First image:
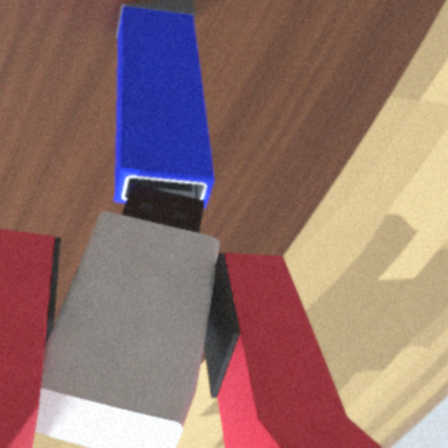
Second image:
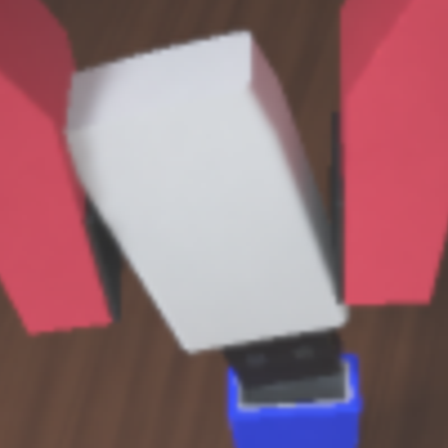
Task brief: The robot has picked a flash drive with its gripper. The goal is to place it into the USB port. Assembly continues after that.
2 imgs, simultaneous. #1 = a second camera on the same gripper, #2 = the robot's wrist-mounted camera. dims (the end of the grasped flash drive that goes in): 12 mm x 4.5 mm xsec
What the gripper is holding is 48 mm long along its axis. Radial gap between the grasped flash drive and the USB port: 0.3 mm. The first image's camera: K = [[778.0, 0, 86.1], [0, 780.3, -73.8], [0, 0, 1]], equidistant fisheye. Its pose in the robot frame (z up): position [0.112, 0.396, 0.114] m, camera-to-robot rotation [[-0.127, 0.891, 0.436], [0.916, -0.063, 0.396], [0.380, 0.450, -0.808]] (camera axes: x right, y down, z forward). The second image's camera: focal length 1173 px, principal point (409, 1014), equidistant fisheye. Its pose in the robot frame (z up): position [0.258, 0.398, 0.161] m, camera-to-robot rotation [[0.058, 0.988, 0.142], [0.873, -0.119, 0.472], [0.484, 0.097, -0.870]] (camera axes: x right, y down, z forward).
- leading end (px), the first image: (166, 202)
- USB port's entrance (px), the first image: (164, 191)
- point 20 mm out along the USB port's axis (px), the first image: (168, 287)
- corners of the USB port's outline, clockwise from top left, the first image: (128, 176), (205, 184), (198, 205), (123, 198)
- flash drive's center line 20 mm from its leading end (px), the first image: (145, 279)
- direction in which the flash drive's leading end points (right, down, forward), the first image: [0.23, -0.22, 0.95]
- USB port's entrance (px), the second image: (293, 384)
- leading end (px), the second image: (292, 366)
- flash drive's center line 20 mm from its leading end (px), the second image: (244, 265)
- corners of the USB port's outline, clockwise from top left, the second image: (239, 369), (345, 363), (347, 400), (240, 407)
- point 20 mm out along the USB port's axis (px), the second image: (288, 312)
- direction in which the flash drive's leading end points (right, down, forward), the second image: [0.15, 0.04, 0.99]
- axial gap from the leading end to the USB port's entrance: 3.3 mm
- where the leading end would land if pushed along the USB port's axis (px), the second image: (293, 377)
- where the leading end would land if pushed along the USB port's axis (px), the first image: (165, 187)
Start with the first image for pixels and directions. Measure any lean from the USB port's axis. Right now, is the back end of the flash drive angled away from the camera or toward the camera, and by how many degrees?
Toward the camera, 13 degrees
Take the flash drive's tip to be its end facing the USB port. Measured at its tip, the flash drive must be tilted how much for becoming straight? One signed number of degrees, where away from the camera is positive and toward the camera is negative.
-13°
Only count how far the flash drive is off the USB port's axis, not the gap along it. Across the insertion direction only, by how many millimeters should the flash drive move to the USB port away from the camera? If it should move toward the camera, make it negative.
+0.9 mm
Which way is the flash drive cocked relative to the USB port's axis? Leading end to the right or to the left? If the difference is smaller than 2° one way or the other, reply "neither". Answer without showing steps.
right
